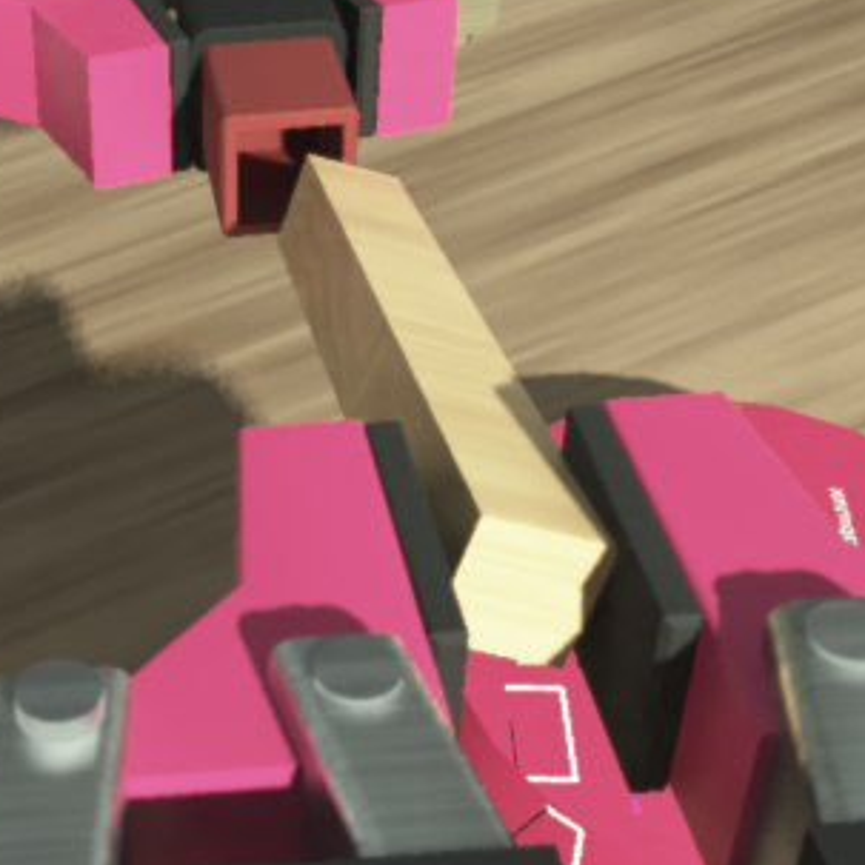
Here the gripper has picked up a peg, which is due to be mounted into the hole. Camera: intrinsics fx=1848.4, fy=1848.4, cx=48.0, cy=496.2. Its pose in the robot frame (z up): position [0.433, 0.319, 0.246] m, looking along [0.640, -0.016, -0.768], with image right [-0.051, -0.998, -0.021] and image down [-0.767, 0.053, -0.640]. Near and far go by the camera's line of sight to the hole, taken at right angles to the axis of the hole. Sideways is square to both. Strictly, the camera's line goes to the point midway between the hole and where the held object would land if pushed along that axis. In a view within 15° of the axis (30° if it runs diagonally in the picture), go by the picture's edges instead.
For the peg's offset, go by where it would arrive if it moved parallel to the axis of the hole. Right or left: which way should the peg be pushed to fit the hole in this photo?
It should be pushed to the left.
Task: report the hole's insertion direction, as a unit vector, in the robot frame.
[0.98, 0.00, -0.21]
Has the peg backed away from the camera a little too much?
Yes
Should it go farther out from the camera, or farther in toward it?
Farther in toward the camera, 3.2 mm.
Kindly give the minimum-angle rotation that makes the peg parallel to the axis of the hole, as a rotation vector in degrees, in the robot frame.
[0, -10, 1]
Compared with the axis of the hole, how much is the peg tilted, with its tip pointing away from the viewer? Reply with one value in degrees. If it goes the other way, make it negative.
10
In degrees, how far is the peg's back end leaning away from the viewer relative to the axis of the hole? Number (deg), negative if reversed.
-10
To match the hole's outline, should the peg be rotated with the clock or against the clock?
against
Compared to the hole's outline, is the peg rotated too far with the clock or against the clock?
with
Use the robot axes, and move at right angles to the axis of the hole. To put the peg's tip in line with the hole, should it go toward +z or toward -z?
+z
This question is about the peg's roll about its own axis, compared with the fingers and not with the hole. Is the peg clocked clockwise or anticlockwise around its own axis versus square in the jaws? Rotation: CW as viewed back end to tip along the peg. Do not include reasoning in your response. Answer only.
clockwise
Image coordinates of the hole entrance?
(289, 175)
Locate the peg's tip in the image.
(336, 210)
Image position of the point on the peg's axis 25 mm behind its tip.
(388, 315)
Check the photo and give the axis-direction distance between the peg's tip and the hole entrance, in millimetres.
3.1
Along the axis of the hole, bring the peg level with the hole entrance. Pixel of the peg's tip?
(331, 193)
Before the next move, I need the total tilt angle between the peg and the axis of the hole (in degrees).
10
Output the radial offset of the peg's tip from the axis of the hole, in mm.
4.4
